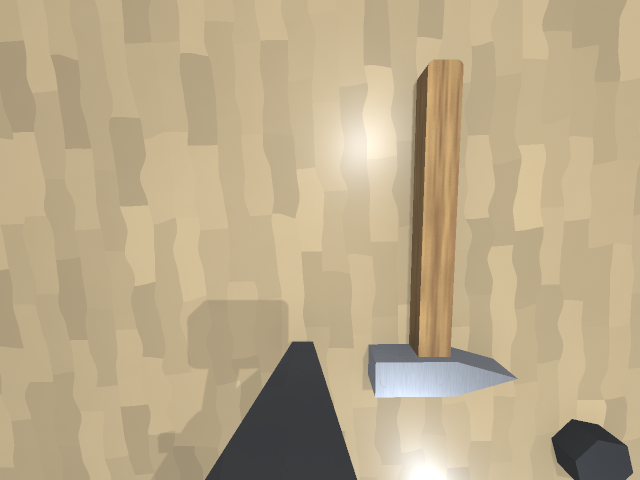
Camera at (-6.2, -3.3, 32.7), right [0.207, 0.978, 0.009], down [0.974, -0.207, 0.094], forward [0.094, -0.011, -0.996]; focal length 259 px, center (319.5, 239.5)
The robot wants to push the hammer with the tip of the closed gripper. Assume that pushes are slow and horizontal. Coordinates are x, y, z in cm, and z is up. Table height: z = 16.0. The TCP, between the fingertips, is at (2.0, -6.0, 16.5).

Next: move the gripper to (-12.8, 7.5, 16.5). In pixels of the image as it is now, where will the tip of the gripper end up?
(471, 68)

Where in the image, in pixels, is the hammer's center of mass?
(426, 351)

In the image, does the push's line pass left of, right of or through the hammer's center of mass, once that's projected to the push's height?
Left of it

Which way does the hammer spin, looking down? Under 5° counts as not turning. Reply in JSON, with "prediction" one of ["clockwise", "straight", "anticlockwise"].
{"prediction": "clockwise"}
